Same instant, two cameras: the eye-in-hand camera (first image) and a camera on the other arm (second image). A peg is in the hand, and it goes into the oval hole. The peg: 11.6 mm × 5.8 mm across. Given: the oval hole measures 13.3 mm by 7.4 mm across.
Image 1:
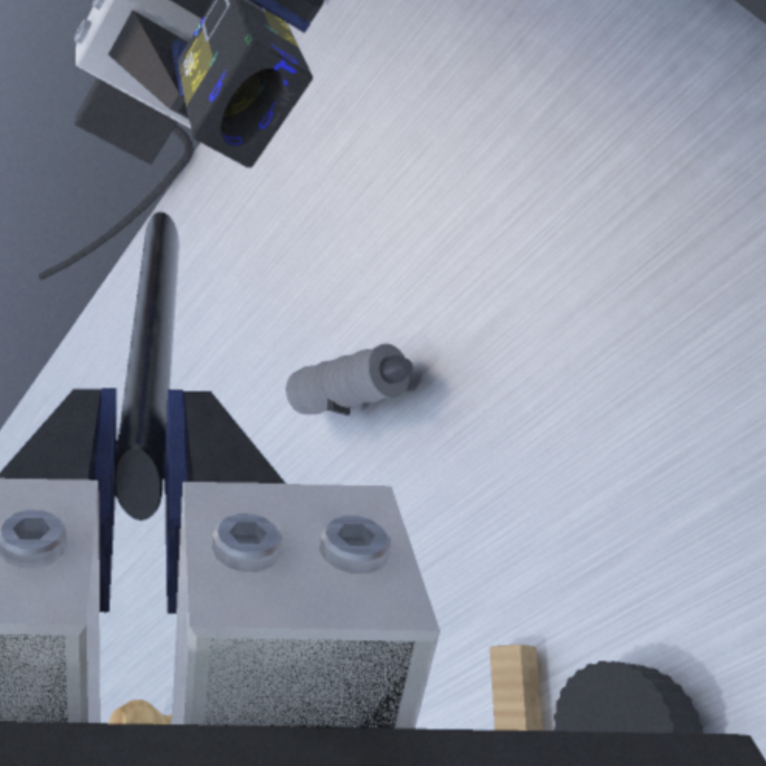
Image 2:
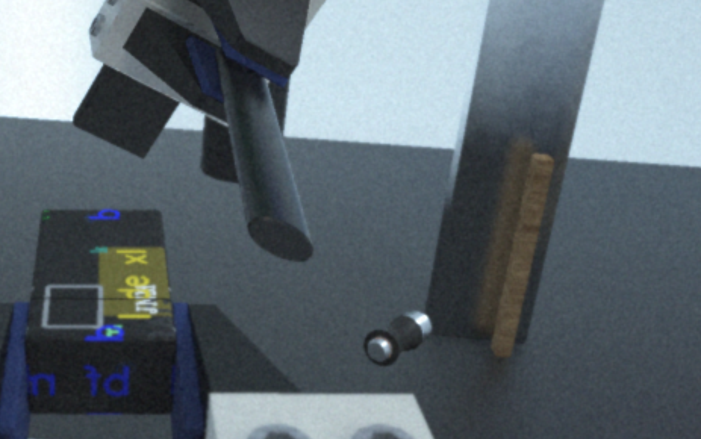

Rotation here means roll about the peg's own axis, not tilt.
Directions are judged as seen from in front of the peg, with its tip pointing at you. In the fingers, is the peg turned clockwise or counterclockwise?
clockwise
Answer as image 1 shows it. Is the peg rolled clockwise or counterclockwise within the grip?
counterclockwise
